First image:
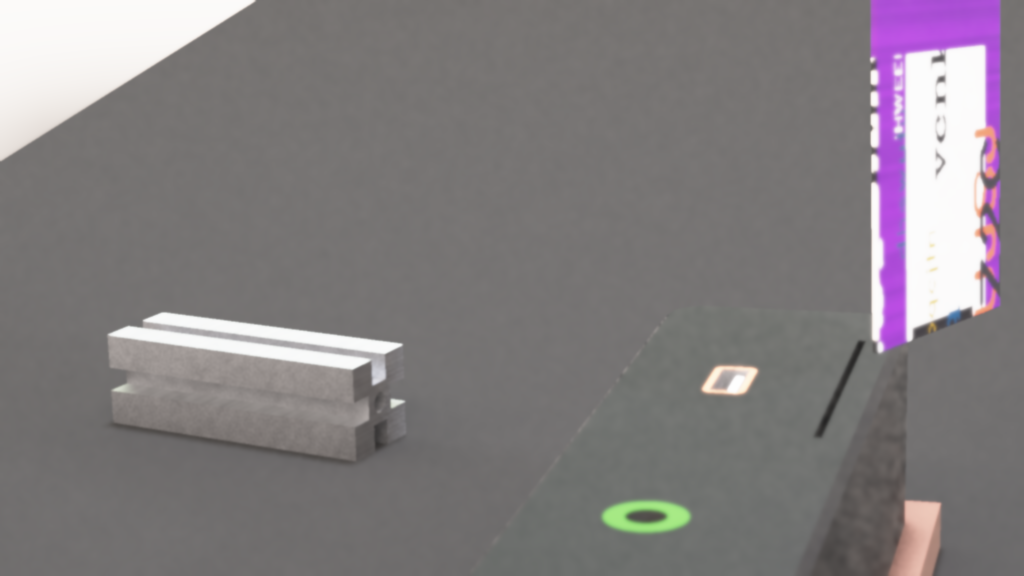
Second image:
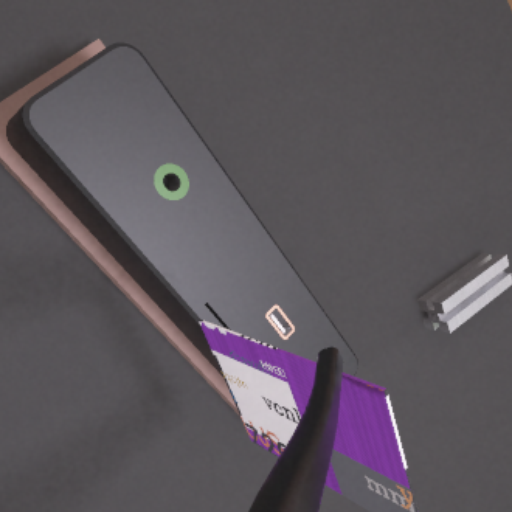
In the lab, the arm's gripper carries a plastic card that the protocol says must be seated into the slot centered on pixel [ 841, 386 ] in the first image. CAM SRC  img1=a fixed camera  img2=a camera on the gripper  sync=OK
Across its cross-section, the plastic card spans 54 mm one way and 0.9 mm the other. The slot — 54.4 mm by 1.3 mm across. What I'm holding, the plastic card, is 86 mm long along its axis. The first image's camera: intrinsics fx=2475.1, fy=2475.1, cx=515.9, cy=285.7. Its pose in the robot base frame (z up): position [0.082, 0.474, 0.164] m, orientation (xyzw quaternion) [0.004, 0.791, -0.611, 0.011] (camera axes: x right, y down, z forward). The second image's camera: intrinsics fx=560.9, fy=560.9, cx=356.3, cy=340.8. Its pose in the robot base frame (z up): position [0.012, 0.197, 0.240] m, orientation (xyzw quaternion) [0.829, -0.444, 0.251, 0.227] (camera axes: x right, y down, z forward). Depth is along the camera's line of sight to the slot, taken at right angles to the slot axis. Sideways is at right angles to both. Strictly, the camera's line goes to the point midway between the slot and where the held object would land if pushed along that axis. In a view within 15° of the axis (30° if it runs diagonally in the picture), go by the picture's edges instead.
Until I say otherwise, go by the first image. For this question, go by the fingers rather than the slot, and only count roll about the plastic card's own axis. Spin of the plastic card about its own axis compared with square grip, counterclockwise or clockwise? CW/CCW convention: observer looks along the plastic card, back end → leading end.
Clockwise

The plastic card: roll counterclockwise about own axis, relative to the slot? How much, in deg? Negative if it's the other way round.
-15.1

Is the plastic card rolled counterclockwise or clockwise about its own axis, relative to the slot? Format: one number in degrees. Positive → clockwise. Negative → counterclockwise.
+15.1

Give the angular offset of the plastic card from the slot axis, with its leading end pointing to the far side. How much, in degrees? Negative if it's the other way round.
-7.2

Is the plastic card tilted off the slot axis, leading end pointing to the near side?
Yes

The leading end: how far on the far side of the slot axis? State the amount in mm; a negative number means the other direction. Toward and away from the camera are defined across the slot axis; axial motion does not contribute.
-6

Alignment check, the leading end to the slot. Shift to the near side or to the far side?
Far side

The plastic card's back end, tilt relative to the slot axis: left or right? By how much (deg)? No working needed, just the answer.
Left, 1.2 degrees
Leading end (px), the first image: (940, 328)
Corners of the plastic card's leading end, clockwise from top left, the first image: (876, 351), (991, 307), (997, 307), (882, 352)
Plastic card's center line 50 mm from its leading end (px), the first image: (939, 9)
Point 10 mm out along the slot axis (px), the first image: (841, 326)
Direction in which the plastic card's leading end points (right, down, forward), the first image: [0.02, 0.99, 0.13]
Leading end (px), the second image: (227, 383)
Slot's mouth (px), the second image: (249, 354)
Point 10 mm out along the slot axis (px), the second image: (262, 359)
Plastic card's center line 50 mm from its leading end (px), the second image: (316, 428)
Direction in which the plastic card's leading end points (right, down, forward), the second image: [-0.69, -0.21, 0.69]
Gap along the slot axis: 12 mm
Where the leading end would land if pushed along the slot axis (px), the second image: (213, 377)
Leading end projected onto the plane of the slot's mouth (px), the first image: (938, 398)
